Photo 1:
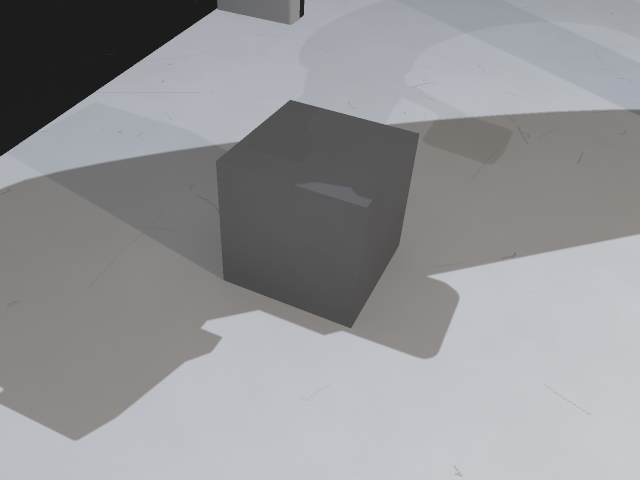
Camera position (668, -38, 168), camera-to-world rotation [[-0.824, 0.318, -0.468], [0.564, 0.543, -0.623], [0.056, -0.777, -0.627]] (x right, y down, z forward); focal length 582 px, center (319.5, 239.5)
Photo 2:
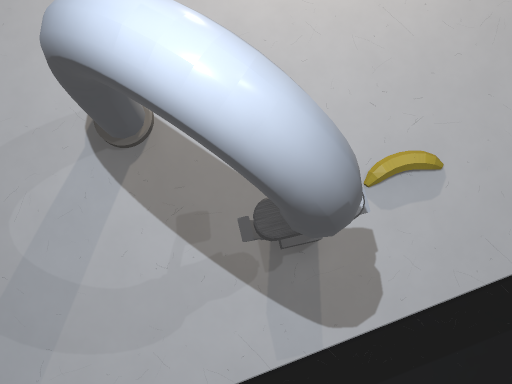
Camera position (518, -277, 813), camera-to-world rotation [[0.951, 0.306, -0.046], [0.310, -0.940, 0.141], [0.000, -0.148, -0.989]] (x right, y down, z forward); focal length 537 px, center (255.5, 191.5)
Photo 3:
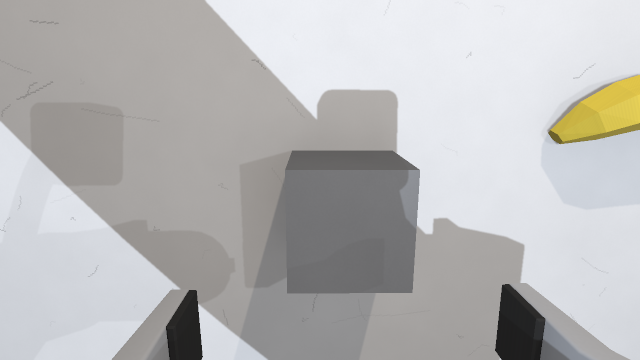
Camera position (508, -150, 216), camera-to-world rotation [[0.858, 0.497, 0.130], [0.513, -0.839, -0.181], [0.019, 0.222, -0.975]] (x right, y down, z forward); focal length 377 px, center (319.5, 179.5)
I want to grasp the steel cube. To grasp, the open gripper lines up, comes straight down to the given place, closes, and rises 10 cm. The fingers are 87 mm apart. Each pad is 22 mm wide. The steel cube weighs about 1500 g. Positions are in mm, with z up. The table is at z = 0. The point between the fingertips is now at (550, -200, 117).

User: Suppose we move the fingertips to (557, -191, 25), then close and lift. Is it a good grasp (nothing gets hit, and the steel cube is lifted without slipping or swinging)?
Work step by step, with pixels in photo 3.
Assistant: Open fingertips: (271, 211) and (435, 209)
Their height above the table: 25 mm
Way in: clear.
The fingers overlap it by 33 mm from their tips.
Width at the pads: 57 mm
Once gripped, the pads press on it head-on.
Weight: about 1500 g
Center of mass: (345, 213), 1 mm horizontally from the middle of where it's gripped
The pads can hold that.
Answer: Yes.
